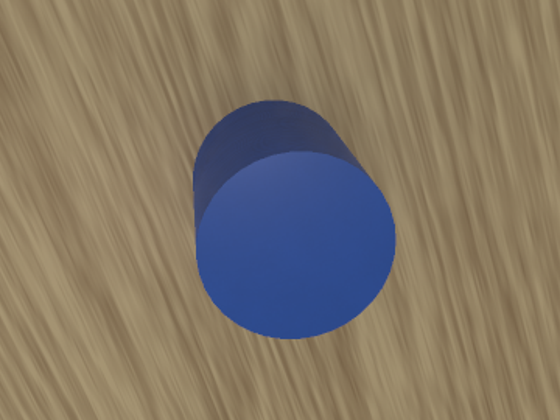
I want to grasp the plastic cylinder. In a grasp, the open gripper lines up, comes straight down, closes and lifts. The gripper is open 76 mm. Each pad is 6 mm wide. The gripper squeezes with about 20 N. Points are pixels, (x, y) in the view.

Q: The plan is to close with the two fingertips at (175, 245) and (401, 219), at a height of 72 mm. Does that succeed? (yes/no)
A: yes
